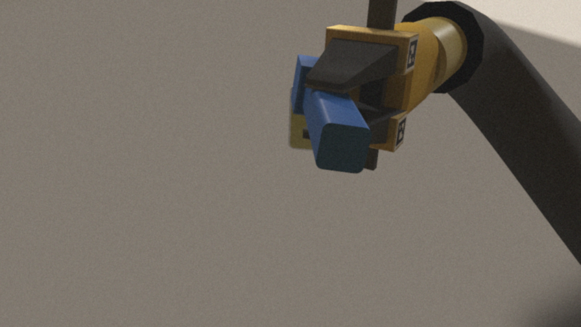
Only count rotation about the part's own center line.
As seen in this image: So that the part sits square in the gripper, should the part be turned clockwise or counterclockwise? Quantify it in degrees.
Counterclockwise, 7.0 degrees
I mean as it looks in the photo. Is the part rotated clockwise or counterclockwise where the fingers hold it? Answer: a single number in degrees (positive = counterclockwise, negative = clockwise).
-7.0
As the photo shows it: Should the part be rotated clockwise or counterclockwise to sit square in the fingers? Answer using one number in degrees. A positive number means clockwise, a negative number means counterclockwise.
-7.0
